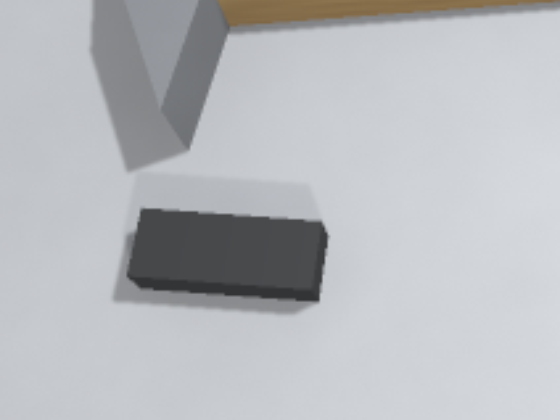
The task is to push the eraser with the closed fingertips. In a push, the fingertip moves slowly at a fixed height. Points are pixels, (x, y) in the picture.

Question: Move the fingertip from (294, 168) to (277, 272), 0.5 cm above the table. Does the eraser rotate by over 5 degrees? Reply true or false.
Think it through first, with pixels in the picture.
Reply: In the picture, it goes mostly down.
The center of mass is at (230, 255).
The push's line passes right of the center of mass.
Pushing down, right of the center of mass, turns it clockwise.
Answer: true
